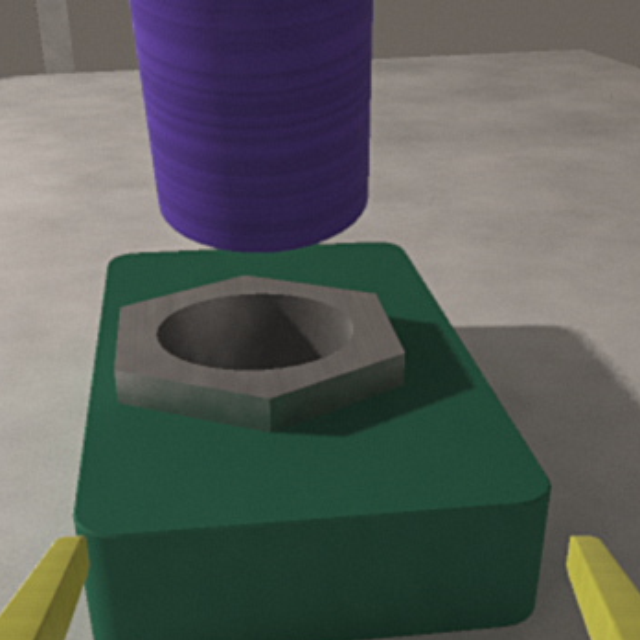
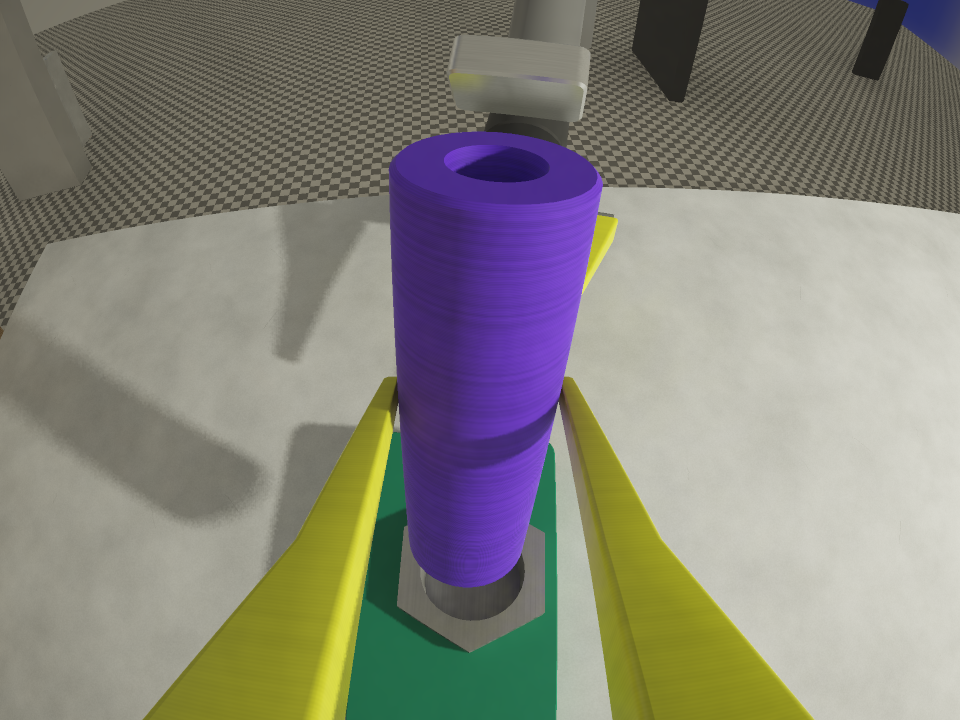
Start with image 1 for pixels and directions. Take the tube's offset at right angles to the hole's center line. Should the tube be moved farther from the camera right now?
Yes

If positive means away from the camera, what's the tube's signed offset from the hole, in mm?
-5.3 mm

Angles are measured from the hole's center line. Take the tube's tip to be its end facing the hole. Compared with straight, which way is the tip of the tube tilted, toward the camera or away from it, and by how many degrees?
Away from the camera, 14°

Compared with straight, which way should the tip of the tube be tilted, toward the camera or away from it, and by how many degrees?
Toward the camera, 14°

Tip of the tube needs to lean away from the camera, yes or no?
No

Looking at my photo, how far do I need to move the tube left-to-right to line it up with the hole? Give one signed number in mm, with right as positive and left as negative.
-2.7 mm

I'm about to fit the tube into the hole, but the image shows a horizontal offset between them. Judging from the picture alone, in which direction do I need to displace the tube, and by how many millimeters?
Left, 2.7 mm.

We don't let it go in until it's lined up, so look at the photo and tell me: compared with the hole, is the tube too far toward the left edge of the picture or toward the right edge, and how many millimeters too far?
Toward the right edge, 2.7 mm
